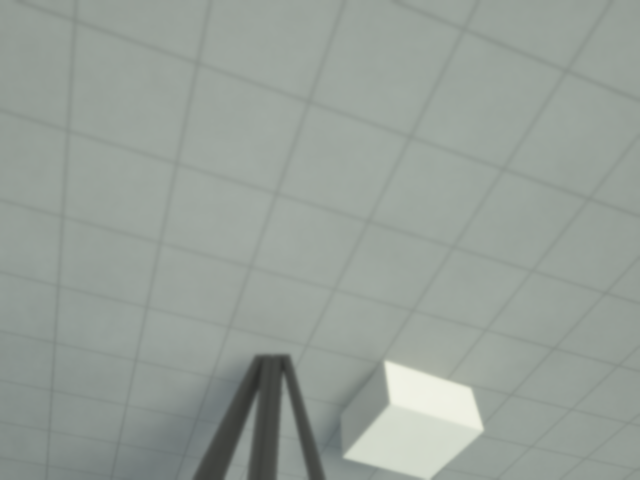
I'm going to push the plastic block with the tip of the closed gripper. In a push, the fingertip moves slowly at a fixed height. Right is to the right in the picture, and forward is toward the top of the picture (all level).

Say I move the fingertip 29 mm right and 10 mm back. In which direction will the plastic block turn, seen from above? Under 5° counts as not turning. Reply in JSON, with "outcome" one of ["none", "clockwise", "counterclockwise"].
{"outcome": "clockwise"}

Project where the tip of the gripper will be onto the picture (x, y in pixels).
[415, 394]

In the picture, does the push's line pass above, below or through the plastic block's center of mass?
Above it

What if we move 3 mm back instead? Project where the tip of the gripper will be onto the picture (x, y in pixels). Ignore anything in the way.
[274, 371]

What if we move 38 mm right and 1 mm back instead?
[469, 366]

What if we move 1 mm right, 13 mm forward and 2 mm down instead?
[278, 304]
